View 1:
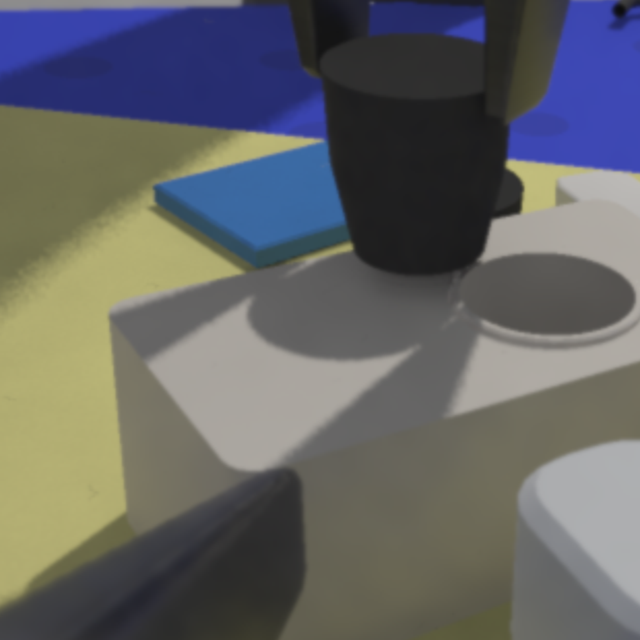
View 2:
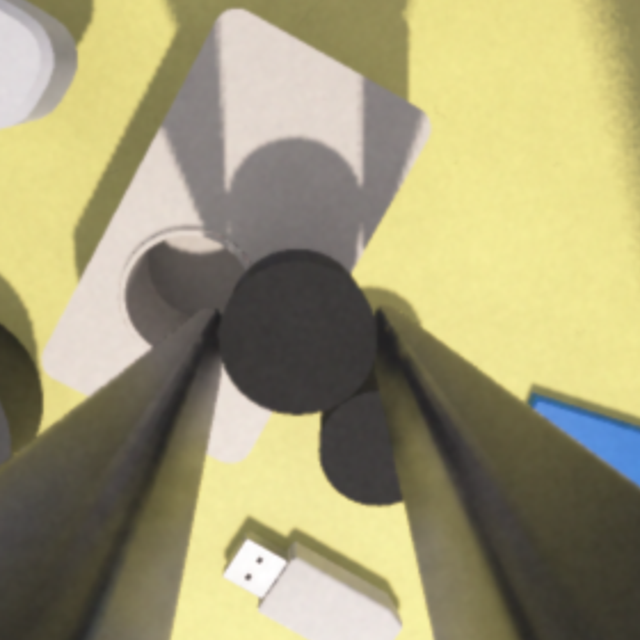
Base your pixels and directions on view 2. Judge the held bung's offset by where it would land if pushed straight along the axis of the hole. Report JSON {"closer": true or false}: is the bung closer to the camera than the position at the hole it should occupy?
{"closer": true}

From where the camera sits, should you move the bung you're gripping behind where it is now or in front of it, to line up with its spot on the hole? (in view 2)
Behind

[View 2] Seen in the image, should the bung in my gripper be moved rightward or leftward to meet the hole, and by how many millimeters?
Leftward, 21 mm
